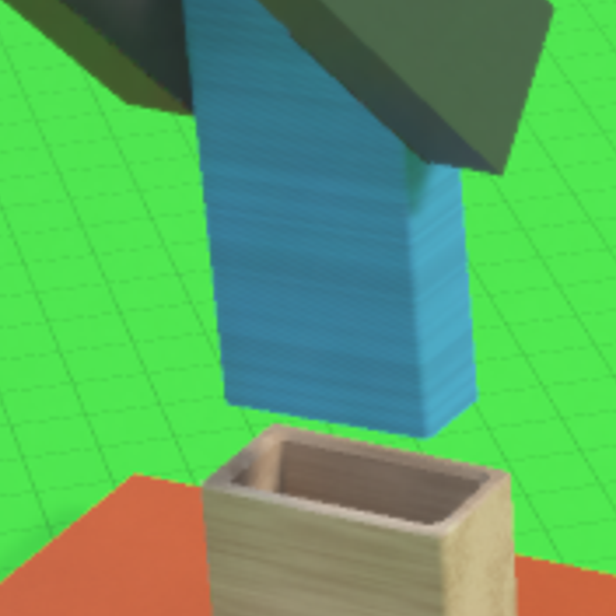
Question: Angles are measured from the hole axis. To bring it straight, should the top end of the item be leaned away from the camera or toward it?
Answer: Lean it 2 degrees toward the camera.
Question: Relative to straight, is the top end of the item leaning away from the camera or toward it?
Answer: It leans 2 degrees away from the camera.
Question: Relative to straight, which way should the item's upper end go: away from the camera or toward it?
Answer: Its upper end should go toward the camera.
